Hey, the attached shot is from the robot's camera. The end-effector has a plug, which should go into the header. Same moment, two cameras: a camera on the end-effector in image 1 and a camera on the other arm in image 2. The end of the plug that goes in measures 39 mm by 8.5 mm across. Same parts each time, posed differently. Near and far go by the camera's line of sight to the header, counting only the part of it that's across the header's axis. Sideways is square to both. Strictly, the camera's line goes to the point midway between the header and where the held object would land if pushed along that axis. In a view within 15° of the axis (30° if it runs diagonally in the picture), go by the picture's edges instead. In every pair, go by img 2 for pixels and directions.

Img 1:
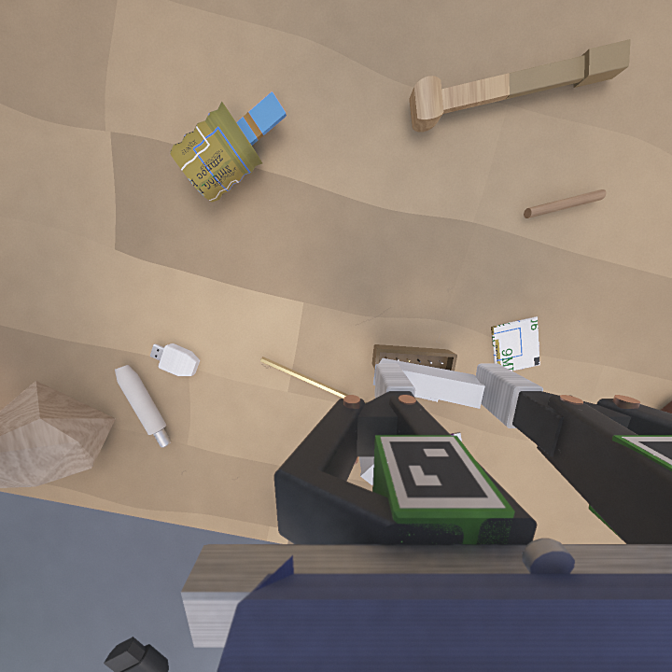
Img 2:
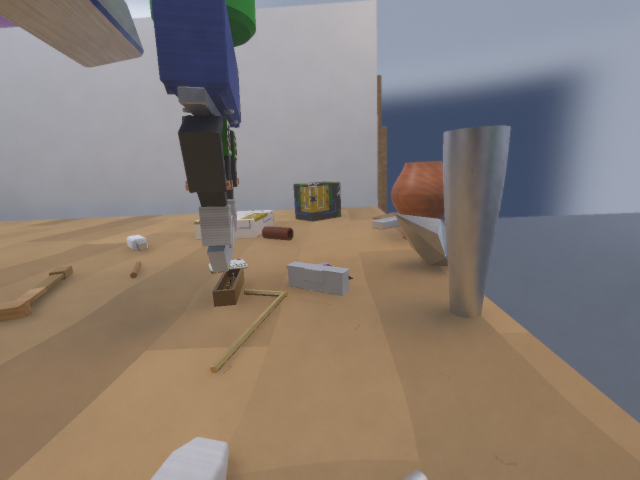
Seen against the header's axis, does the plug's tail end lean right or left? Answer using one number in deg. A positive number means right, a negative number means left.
-5
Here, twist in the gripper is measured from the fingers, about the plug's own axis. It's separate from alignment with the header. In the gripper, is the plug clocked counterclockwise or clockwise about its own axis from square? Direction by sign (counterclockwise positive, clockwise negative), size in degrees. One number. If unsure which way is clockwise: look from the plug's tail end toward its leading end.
-6

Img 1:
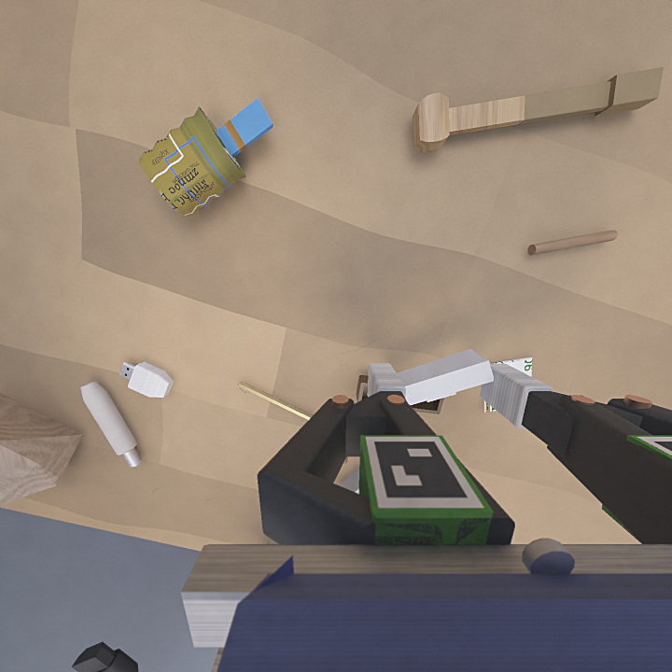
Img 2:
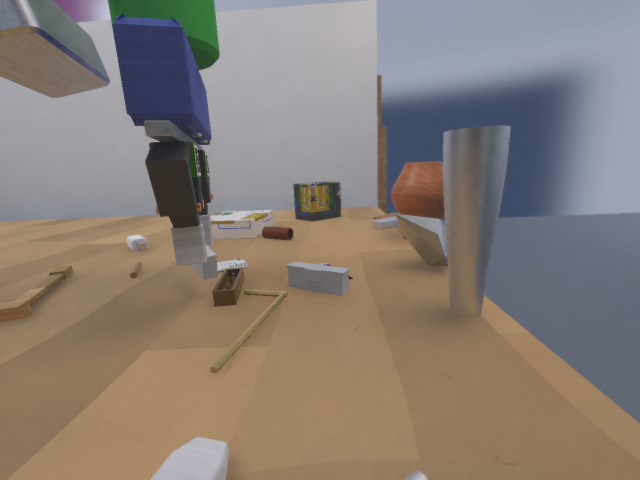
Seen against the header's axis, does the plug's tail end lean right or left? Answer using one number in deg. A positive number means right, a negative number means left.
2
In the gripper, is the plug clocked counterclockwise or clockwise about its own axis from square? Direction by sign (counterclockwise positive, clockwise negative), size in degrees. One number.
24

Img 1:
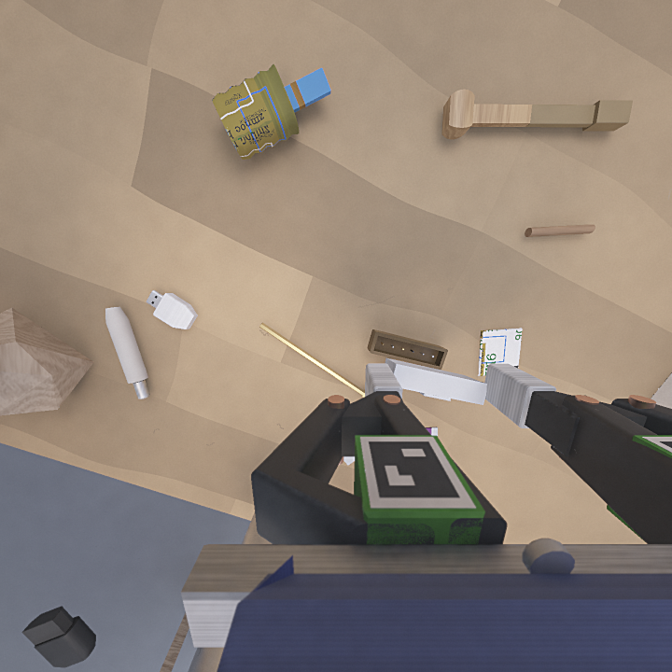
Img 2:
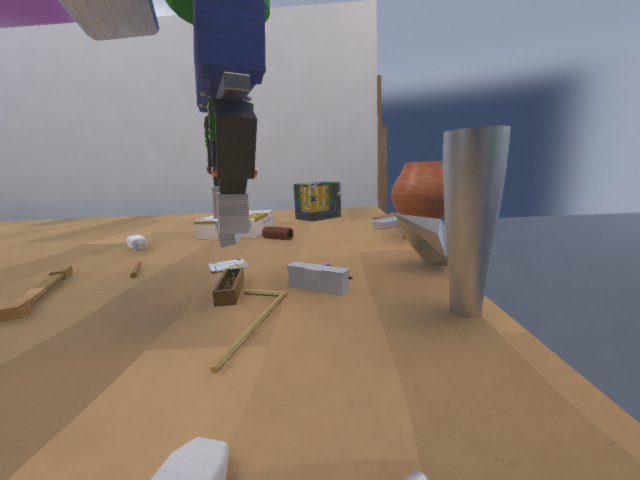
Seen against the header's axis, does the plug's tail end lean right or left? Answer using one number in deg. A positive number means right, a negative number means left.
-6
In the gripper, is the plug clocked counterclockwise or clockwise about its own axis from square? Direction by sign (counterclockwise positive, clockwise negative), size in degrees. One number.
-13
